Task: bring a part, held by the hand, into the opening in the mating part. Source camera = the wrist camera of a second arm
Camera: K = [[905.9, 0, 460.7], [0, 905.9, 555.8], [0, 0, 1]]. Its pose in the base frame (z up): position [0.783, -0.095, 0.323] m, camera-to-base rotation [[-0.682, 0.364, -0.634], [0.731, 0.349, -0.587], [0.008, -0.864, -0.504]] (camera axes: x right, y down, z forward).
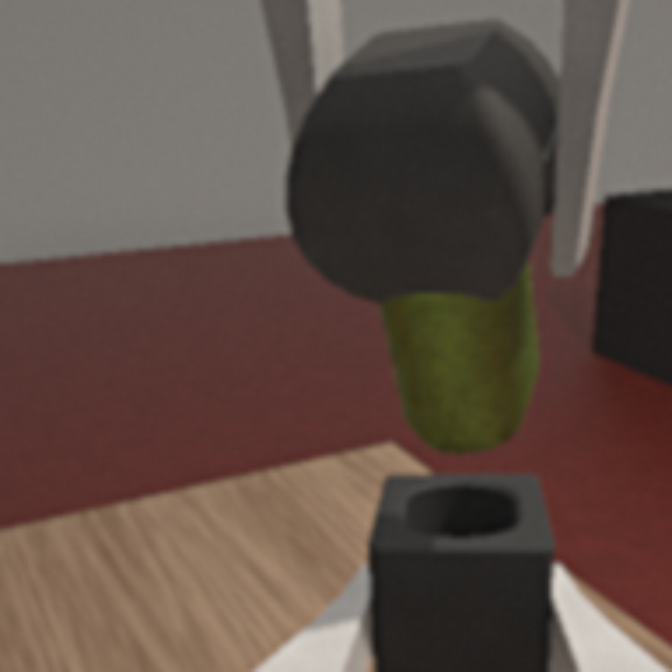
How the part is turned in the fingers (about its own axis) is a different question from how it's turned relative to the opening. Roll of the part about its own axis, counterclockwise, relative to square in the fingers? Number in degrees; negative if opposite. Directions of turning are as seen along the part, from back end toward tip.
2
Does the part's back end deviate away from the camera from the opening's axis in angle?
no
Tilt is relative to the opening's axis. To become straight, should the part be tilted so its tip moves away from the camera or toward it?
It should be tilted so its tip moves toward the camera.
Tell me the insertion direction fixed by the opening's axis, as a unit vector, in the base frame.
[0.09, 0.10, -0.99]
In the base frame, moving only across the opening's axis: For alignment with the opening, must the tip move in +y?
no
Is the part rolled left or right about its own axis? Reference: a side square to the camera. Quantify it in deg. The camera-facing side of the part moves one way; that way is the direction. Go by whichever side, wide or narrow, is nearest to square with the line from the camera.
17 deg left
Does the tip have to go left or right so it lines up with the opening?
left
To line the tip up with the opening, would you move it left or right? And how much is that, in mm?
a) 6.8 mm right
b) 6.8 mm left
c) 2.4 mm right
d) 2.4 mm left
d
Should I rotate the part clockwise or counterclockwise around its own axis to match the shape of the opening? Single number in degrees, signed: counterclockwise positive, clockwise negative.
14
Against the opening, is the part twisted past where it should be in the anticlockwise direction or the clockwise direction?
clockwise
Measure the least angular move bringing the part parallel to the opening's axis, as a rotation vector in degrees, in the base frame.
[6, -19, -1]
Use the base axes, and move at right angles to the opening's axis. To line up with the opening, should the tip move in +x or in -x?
-x
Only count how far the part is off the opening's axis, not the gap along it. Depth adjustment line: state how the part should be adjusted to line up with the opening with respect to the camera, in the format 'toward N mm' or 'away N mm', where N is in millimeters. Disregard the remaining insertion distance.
away 13.4 mm
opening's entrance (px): (461, 506)
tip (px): (476, 408)
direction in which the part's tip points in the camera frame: [0.15, 0.75, 0.65]
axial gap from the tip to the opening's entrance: 20.2 mm
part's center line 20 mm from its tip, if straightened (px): (477, 269)
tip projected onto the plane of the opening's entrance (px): (475, 534)
